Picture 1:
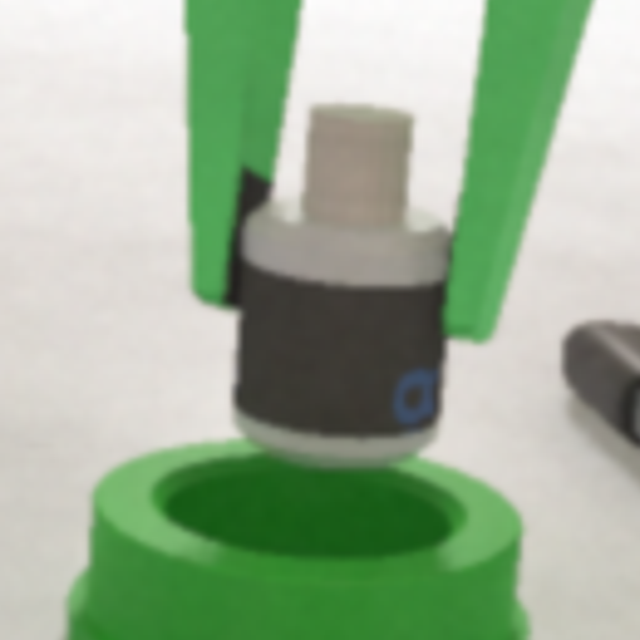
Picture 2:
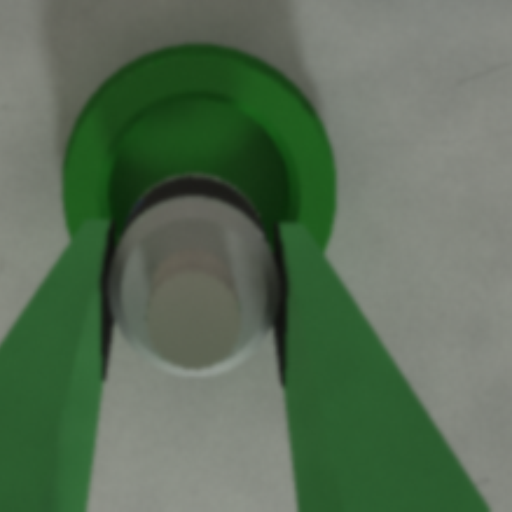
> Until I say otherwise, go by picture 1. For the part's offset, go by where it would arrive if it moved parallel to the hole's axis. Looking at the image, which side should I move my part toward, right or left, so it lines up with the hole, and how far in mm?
Left, 2.2 mm
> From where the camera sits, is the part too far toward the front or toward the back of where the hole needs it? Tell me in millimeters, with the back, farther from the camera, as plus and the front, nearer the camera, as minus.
+7.4 mm
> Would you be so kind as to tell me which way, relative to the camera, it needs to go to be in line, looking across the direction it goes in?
Toward the camera
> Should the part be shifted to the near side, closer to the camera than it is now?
Yes
